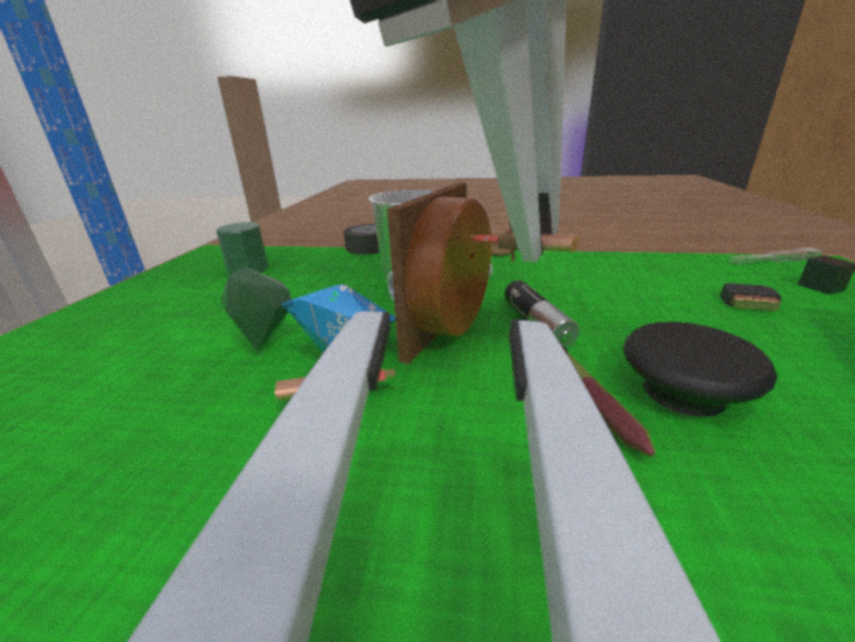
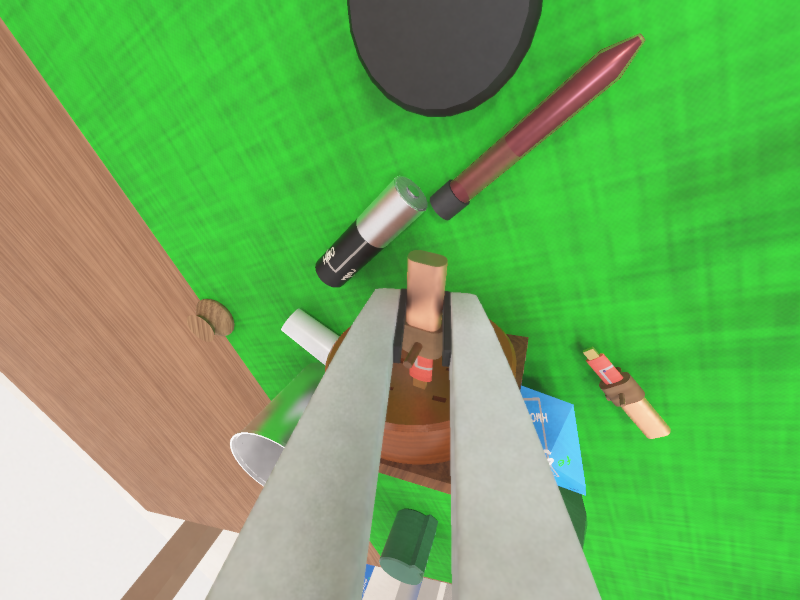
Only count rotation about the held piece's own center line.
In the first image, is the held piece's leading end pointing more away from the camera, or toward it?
away

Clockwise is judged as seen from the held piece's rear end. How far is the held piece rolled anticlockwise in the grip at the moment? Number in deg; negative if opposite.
-19.0

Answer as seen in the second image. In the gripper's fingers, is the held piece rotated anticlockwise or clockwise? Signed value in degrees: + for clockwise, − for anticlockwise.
19.0

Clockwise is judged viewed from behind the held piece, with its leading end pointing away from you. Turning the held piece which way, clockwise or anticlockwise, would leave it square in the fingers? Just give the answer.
anticlockwise

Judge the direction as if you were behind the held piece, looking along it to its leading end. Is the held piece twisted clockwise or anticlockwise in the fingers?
clockwise
